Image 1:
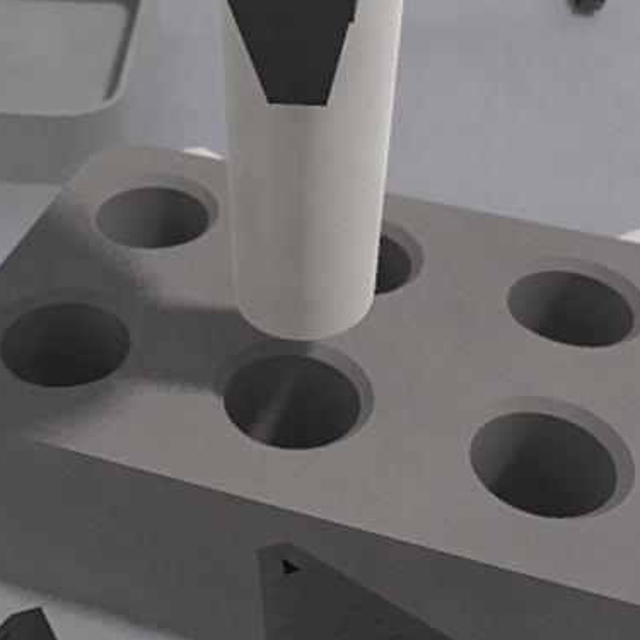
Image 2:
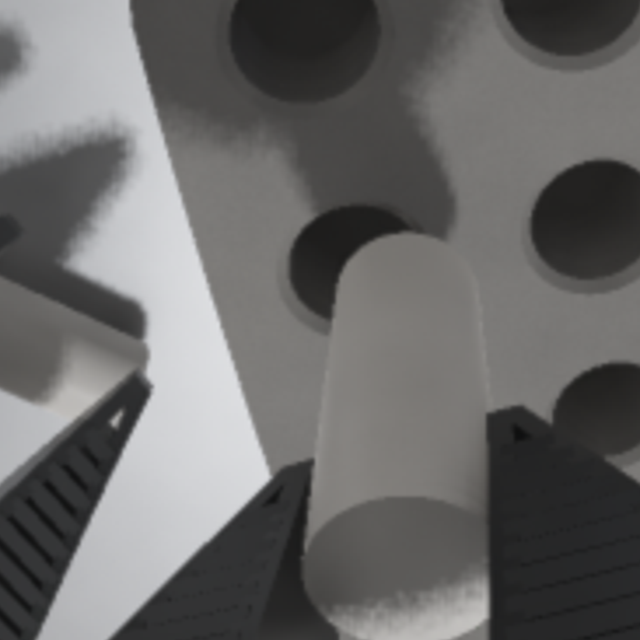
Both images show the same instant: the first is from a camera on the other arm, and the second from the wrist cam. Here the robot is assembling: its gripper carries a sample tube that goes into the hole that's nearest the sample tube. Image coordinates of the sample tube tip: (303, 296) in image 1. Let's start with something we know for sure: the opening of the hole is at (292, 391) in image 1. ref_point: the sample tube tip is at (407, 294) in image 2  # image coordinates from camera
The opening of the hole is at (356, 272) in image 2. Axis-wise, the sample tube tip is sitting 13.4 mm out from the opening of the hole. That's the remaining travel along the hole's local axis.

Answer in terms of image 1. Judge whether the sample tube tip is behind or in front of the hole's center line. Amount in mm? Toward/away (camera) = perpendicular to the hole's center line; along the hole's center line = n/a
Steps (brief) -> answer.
Image 1: tip at (303, 296), hole at (292, 391)
Image 2: tip at (407, 294), hole at (356, 272)
Let g be the gap along the axis, d the offset away from image 1's camera, and s the offset to the right in image 1
s ≈ 0.1 mm
In image 1 it looks 15.3 mm out along the axis: 0.74 g + 0.67 d = 15.3
In image 2 it looks 7.7 mm across the axis (right is positive): 0.95 d + 0.31 s = 7.7
Solving: g = 13.4 mm, d = 8.1 mm
Answer: 8.1 mm behind

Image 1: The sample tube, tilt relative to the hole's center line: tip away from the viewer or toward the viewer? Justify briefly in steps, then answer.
If it were straight, the sample tube would be seen about 53° from end-on
It's seen about 49° from end-on
Its tail end leans 53 - 49 = 4° toward the viewer, so its tip points away from the viewer
Answer: Away

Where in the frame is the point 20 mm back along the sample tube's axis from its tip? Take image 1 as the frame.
(306, 188)

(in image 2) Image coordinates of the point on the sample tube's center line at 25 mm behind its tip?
(406, 379)

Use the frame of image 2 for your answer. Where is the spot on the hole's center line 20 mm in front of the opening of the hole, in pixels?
(363, 334)

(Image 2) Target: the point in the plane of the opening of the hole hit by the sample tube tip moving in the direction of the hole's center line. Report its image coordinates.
(400, 254)

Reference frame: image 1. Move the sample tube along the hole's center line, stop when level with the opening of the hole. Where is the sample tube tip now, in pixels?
(296, 360)

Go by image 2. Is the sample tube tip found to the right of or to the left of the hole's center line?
Right

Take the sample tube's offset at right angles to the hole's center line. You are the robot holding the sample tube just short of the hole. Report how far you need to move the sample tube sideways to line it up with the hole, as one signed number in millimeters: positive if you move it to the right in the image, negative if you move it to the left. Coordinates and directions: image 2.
-7.8 mm

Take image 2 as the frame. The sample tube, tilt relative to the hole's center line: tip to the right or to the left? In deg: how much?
5° right
